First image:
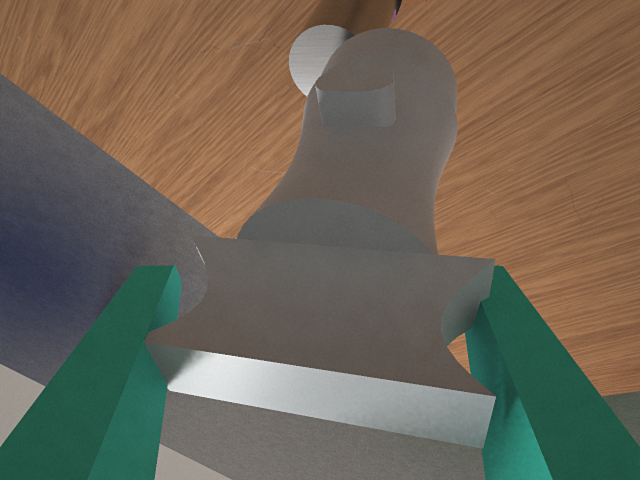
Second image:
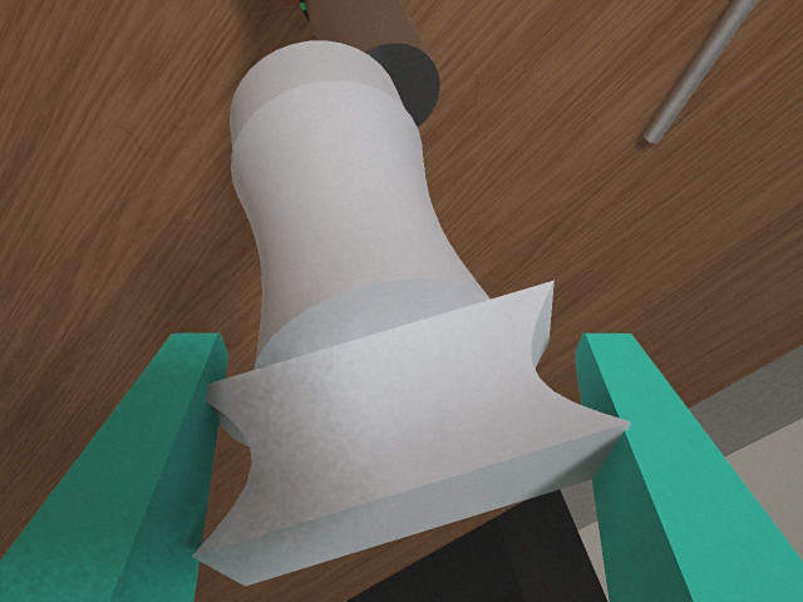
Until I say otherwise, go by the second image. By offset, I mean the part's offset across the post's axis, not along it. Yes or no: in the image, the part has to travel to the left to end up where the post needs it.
No

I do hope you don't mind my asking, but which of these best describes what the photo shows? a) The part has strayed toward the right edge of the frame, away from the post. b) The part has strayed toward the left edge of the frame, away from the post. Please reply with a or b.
b

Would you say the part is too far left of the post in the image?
Yes

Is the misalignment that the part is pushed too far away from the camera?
No

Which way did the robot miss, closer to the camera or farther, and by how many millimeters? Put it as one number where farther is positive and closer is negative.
-5.1 mm

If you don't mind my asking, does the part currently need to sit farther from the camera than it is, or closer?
farther
